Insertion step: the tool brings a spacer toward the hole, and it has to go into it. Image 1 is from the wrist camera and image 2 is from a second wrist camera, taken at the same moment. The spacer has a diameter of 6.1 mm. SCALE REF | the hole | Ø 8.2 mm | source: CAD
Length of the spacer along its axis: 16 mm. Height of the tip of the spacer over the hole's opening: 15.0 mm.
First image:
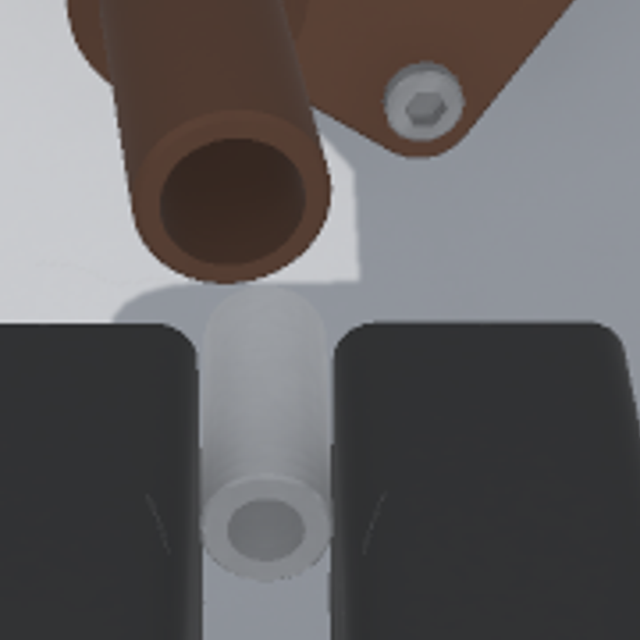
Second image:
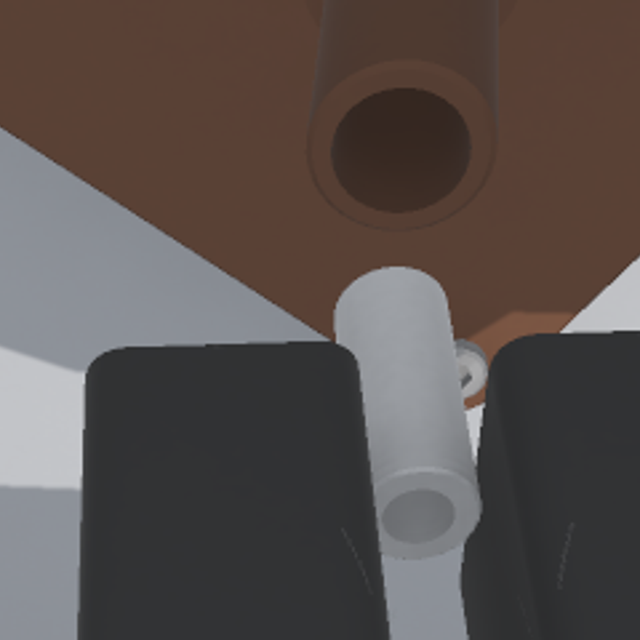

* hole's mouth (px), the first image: (232, 202)
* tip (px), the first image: (265, 337)
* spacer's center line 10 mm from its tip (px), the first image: (265, 449)
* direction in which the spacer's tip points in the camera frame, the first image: [-0.01, -0.60, 0.80]
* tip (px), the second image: (390, 314)
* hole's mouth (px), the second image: (400, 151)
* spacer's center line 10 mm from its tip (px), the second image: (406, 432)
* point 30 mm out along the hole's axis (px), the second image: (379, 469)
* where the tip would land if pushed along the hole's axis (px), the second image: (400, 169)
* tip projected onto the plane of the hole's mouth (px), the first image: (231, 184)
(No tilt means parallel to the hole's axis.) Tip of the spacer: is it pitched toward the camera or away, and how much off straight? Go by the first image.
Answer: Away, 3°
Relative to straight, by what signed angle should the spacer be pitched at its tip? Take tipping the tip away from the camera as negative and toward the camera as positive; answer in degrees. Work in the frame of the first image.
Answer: +3°
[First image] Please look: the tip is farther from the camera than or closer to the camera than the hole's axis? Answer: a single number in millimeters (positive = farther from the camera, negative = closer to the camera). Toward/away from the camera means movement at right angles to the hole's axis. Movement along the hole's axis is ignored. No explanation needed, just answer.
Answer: -1
